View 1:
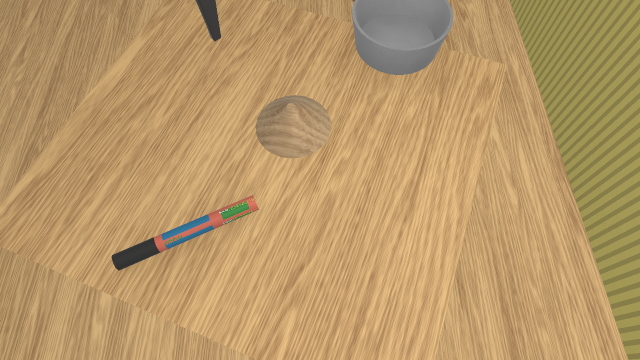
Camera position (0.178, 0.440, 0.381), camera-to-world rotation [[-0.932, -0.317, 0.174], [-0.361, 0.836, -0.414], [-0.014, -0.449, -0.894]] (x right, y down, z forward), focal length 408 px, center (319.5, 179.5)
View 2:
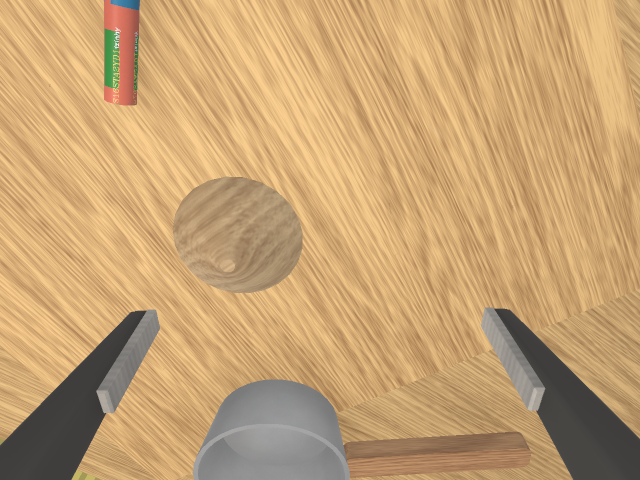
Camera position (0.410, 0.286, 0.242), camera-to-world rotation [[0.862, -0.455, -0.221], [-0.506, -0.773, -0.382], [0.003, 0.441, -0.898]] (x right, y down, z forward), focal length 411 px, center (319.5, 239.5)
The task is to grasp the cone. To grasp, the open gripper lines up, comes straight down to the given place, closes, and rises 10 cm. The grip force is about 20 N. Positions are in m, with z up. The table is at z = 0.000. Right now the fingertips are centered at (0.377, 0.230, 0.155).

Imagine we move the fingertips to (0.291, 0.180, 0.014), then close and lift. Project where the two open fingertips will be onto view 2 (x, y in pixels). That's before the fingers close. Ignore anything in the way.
(181, 294) and (308, 294)

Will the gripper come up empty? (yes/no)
yes

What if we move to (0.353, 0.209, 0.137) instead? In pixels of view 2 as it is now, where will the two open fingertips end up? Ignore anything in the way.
(161, 359) and (415, 358)

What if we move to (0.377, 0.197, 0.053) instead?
(269, 240) and (433, 239)

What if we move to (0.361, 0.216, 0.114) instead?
(188, 294) and (415, 293)

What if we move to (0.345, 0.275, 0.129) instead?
(1, 198) and (290, 197)

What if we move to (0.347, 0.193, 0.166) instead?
(147, 474) and (441, 473)

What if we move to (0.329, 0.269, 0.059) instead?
(93, 172) and (276, 171)

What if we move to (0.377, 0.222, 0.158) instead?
(174, 344) and (495, 342)
